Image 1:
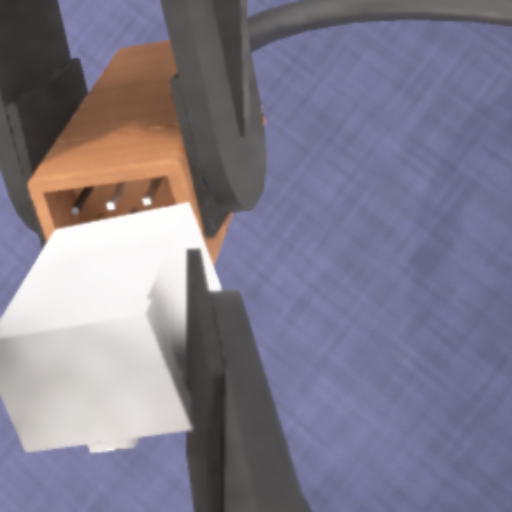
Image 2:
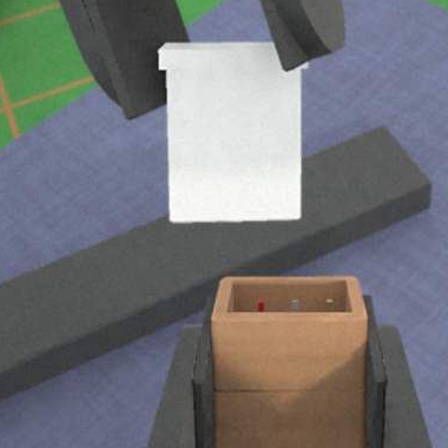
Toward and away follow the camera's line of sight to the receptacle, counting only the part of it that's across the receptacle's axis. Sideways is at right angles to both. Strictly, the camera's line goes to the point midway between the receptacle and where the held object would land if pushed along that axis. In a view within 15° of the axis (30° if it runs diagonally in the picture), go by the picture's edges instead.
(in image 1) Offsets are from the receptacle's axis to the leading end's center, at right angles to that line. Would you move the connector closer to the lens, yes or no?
No
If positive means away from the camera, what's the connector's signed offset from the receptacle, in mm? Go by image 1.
-5.7 mm
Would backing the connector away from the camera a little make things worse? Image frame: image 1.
No
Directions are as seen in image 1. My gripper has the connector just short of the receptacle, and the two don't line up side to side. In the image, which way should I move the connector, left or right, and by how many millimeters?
Left, 3.6 mm
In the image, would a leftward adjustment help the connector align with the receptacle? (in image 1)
Yes
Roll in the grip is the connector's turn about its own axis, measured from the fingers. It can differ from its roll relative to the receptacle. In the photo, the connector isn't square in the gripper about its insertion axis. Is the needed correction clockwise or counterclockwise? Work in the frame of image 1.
Clockwise
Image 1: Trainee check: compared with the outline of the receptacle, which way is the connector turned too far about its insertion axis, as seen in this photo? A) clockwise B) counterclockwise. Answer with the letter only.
B
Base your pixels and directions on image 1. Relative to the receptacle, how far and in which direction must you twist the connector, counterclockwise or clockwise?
Twist it 5° clockwise.
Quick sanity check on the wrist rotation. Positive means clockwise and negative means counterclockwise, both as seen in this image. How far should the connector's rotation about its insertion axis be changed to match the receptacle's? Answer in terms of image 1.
5°
